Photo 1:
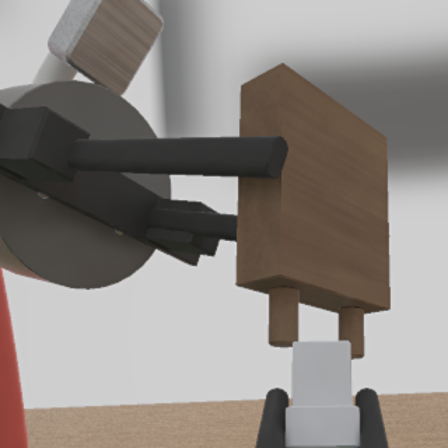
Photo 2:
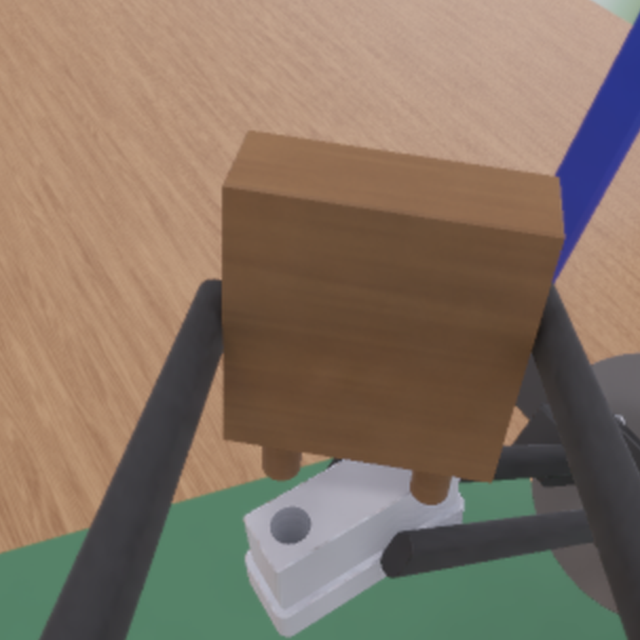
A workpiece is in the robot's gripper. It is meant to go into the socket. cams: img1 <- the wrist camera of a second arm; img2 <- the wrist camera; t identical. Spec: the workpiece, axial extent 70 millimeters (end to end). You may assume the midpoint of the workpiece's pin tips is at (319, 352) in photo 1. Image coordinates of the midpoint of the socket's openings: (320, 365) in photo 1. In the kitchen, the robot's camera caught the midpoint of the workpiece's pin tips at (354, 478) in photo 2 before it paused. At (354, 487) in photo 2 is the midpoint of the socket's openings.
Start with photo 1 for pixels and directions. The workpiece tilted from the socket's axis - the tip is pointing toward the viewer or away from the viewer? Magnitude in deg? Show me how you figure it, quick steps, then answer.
Tip at (319, 352)
50 mm back along its center line: (319, 177)
If it were straight, that would be at (317, 189)
The difference has a component of 13.9 px toward the viewer
At about 1.94 px/mm, that's 13.9 / 1.94 = 7.2 mm
Its tail end leans asin(7.2 / 50) = 8° that way, so its tip points away from the viewer
So: away, 8°

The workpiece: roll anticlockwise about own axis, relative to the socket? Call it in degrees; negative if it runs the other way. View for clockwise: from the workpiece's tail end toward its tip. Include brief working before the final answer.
Across its tip, its midline runs from (309, 353) to (330, 350)
Matched to the socket, that would run from (306, 352) to (333, 352)
So it's rolled about 40° clockwise
So: -40

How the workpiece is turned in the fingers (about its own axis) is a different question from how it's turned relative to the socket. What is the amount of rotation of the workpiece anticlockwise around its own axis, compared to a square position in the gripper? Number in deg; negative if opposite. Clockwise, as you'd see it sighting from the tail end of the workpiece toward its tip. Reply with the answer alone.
-6

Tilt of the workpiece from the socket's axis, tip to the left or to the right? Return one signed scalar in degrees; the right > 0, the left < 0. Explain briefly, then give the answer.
Tip at (319, 352)
50 mm back along its center line: (319, 177)
If it were straight, that would be at (317, 189)
The difference has a component of 2.1 px to the right
At about 3.46 px/mm, that's 2.1 / 3.46 = 0.6 mm
Its tail end leans asin(0.6 / 50) = 1° that way, so its tip points to the left
So: -1
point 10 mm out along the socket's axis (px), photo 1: (319, 329)
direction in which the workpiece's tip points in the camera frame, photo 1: [0.00, 0.98, -0.18]
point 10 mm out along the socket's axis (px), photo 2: (353, 459)
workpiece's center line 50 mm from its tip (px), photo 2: (383, 283)
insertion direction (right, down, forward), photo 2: [0.01, 0.74, 0.68]
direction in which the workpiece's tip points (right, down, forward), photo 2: [-0.10, 0.79, 0.61]
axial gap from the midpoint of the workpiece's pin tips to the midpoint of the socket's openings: 3.6 mm
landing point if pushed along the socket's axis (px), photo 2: (355, 488)
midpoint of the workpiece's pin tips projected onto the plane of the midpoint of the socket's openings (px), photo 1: (319, 365)

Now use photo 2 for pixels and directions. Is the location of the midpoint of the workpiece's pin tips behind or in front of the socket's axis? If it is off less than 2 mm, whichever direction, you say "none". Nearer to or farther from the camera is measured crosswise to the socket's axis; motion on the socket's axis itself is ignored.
none
